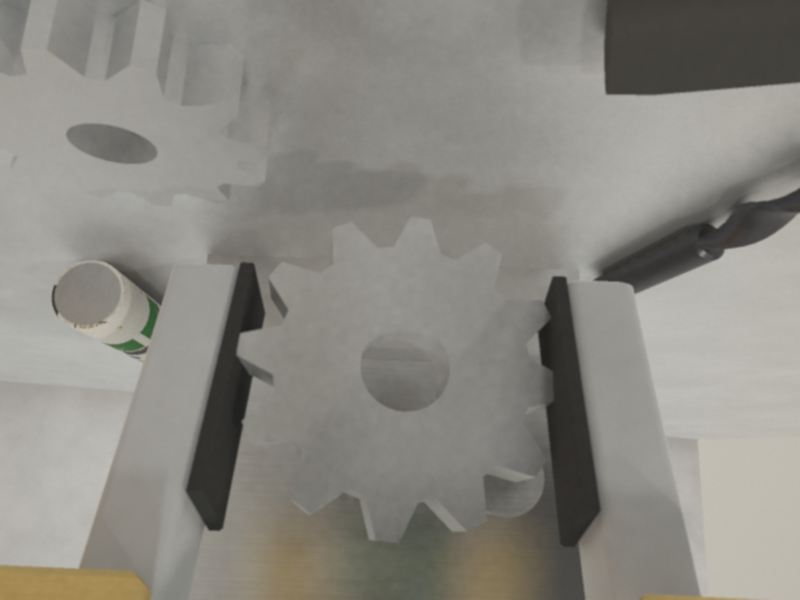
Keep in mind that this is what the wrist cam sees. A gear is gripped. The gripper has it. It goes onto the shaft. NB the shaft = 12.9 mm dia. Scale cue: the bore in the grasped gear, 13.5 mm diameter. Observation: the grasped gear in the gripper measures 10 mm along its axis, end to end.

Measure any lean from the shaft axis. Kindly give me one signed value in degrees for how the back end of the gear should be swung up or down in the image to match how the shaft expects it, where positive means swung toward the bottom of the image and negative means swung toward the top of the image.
+4.1°
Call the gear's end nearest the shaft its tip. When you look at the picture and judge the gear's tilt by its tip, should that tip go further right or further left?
The tip should go further right.
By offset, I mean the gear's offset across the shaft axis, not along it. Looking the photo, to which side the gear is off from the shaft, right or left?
Left
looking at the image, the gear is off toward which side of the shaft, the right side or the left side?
the left side
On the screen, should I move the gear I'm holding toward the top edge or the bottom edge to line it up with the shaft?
bottom
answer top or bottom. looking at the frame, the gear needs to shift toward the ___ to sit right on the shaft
bottom
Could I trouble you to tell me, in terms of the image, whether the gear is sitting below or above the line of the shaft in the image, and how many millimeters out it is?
Above, 15 mm
